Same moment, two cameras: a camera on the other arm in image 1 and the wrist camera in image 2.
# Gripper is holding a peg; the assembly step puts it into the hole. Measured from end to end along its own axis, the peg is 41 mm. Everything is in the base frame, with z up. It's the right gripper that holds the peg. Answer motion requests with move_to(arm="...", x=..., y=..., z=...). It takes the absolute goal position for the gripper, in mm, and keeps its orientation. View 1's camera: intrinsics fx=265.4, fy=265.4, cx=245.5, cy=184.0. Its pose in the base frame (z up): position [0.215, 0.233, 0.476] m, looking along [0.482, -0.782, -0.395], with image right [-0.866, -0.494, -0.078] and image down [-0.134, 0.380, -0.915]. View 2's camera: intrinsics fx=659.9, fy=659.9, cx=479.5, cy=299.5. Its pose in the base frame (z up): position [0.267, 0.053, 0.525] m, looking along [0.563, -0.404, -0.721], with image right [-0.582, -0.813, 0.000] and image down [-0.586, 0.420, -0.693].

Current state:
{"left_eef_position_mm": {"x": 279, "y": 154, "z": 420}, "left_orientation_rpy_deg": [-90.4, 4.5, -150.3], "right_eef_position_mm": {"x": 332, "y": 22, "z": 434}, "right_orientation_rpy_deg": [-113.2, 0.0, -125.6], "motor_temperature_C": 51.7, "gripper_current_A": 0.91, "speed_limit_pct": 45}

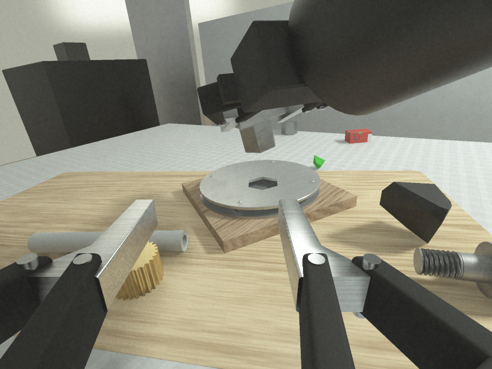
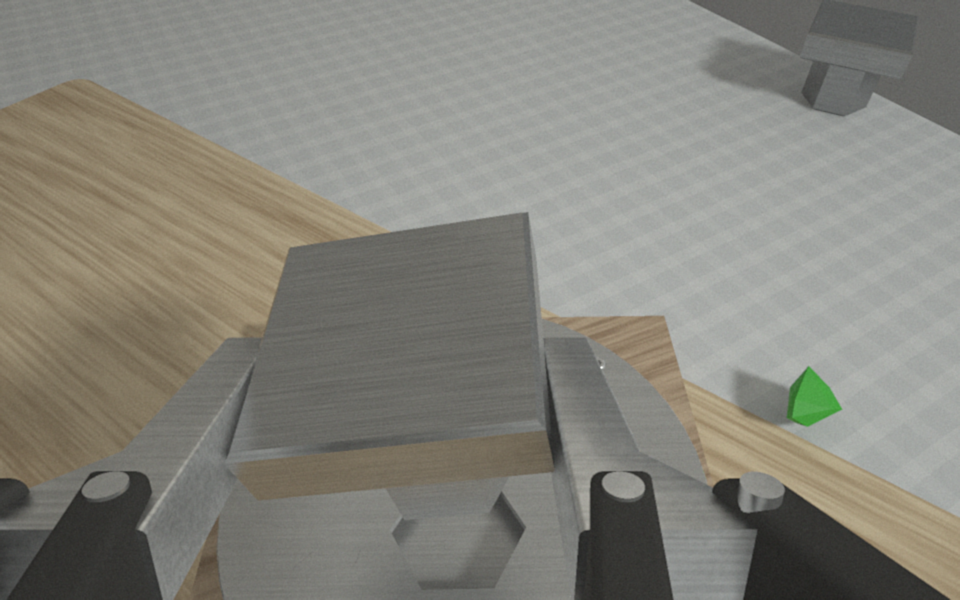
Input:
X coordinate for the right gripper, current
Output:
332 mm
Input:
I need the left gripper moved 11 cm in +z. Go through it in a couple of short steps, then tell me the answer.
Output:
Now at {"x": 279, "y": 154, "z": 420}
Move by {"x": 0, "y": 0, "z": 110}
x: 279 + 0 = 279
y: 154 + 0 = 154
z: 420 + 110 = 530
Final answer: move_to(arm="left", x=279, y=154, z=530)
